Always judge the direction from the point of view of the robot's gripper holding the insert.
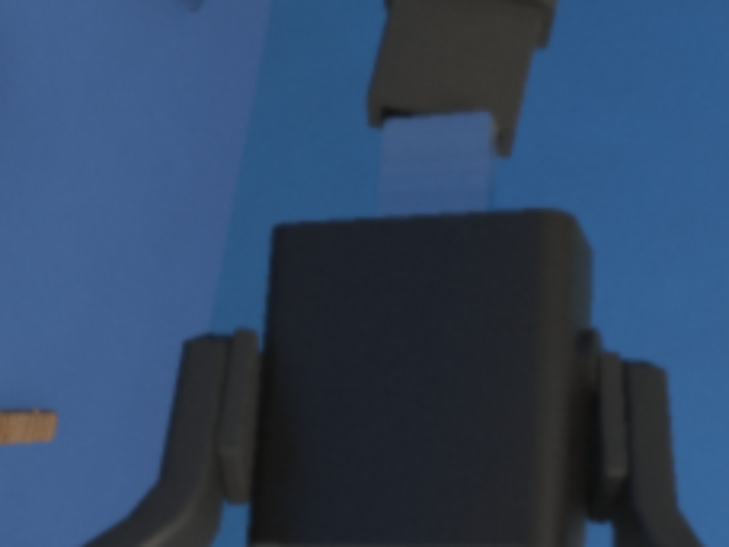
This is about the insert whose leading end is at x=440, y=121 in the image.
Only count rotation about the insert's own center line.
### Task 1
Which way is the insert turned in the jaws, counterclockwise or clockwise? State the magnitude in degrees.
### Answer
Counterclockwise, 19°
